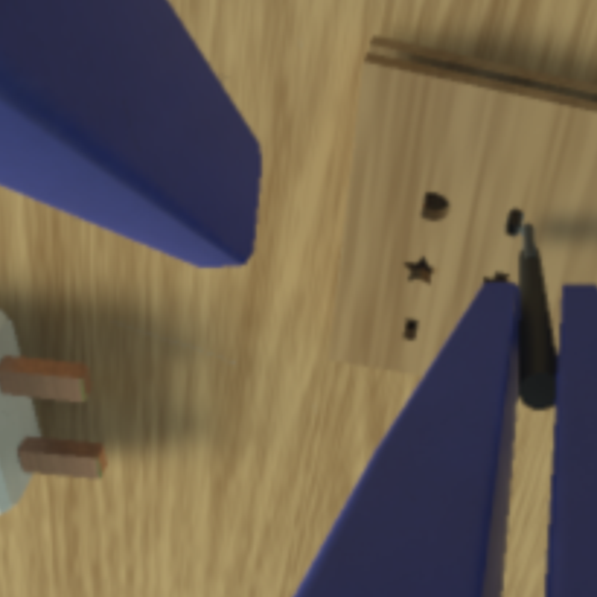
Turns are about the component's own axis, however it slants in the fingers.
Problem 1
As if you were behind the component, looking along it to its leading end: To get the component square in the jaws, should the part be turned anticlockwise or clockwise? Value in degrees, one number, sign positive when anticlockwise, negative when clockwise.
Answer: 0

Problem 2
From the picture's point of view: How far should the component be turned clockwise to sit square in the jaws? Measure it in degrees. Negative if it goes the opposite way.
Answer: 0
